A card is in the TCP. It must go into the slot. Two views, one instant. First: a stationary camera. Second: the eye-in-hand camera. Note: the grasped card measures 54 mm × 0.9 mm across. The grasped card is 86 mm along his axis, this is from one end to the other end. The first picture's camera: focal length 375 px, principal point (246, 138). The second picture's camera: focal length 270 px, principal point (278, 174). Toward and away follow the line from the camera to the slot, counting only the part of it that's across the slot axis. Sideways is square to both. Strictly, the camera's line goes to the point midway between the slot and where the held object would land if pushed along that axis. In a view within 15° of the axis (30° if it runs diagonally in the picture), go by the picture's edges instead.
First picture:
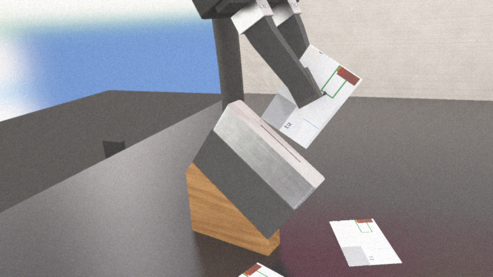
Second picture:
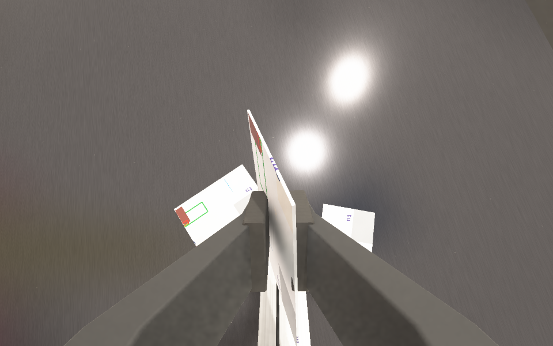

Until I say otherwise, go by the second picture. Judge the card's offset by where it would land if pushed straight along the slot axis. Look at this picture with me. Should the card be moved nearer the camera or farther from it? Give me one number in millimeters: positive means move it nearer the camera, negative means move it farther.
-3.3 mm
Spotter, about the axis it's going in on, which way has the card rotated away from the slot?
Counterclockwise
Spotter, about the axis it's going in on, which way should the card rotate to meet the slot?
Clockwise
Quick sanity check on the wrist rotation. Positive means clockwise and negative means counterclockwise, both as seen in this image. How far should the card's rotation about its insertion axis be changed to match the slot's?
16°
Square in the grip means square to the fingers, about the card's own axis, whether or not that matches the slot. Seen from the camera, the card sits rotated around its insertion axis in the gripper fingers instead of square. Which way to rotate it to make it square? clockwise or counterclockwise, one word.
clockwise
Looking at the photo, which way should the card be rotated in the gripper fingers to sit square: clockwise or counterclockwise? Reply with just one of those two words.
clockwise
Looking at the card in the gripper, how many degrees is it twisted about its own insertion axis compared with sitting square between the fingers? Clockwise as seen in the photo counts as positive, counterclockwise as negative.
-16°
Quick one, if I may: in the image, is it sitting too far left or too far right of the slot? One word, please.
right
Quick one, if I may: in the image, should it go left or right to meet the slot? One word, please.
left
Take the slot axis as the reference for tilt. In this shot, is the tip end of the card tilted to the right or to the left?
It's tilted to the right.
